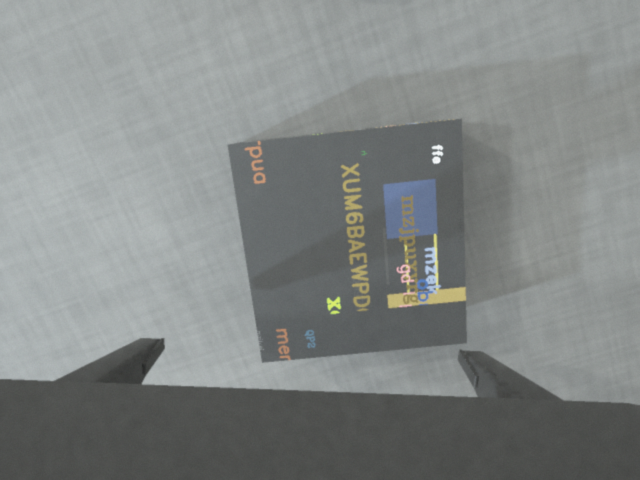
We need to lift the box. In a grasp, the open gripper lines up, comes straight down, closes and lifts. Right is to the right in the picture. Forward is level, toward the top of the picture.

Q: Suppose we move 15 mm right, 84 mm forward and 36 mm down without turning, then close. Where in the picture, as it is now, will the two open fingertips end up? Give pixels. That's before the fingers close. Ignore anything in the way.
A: [219, 78] and [486, 90]

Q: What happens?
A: The fingers miss it, and close on air.
